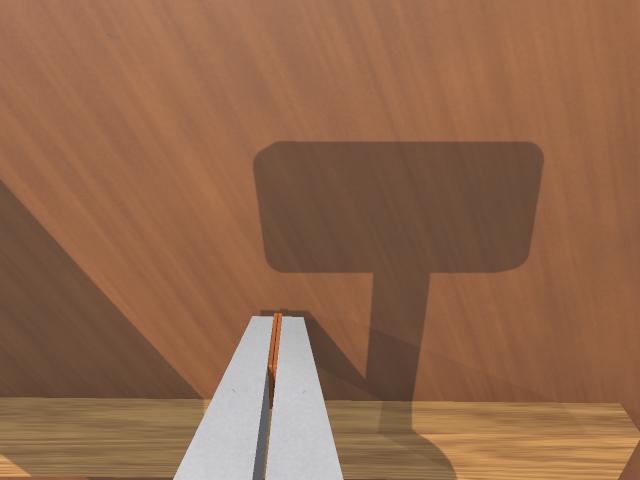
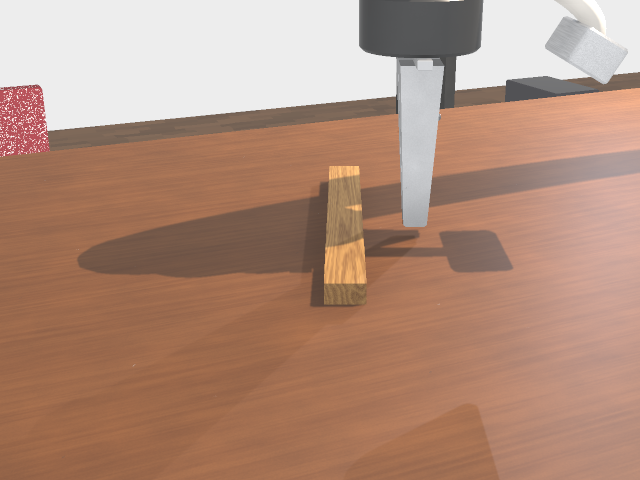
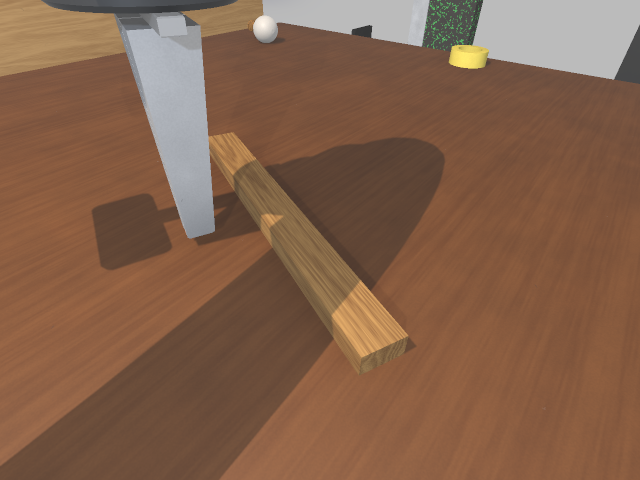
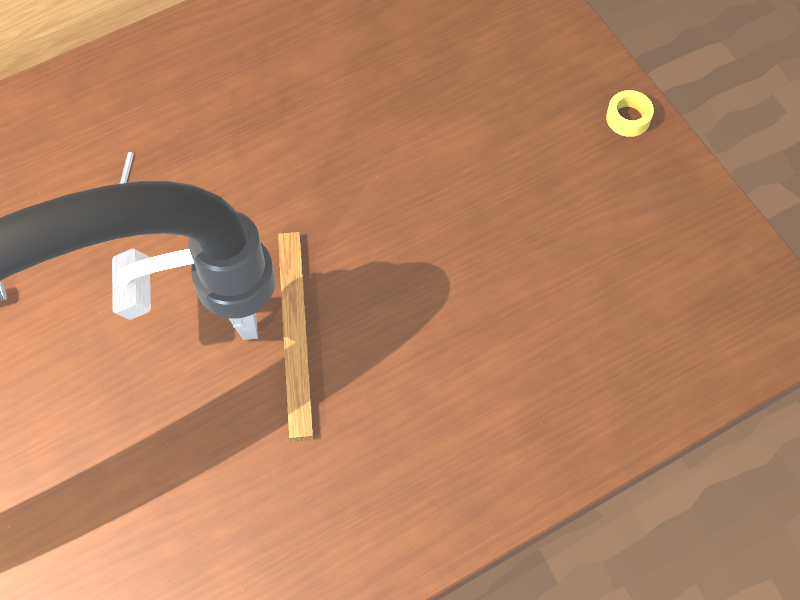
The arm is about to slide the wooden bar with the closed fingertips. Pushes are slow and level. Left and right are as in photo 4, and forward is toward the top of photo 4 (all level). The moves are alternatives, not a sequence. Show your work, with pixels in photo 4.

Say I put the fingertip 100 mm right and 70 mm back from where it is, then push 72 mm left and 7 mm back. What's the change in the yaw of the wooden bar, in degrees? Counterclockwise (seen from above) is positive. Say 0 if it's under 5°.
Center of mass: (295, 333)
Path: (347, 397) to (274, 404)
Looking along the push, its line passes 76 mm left of the center of mass.
Pushing on the left turns it clockwise.
Answer: -19

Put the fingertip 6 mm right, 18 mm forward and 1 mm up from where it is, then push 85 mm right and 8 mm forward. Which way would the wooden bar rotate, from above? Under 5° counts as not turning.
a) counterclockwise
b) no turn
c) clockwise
Center of mass: (295, 333)
Path: (256, 317) to (340, 310)
Looking along the push, its line passes 20 mm left of the center of mass.
Pushing on the left turns it clockwise.
Answer: c

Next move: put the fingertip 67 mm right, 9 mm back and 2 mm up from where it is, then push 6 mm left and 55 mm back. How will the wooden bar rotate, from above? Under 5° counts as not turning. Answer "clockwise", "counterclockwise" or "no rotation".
Center of mass: (295, 333)
Path: (315, 341) to (308, 392)
Looking along the push, its line passes 23 mm left of the center of mass.
The fingertip meets that side 79° from head-on, so it slides along it, and the force ends up near the center of mass.
Answer: no rotation

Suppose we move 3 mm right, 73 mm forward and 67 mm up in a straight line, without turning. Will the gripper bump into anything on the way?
Path of the gripper's tip: (250, 333) to (249, 239)
Height above the table: 6 mm to 73 mm
Nothing is in the way.
Answer: No.

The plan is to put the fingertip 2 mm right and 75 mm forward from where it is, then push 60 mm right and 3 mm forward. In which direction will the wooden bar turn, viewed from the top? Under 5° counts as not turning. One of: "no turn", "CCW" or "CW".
Center of mass: (295, 333)
Path: (256, 268) to (313, 266)
Looking along the push, its line passes 76 mm left of the center of mass.
Pushing on the left turns it clockwise.
Answer: CW
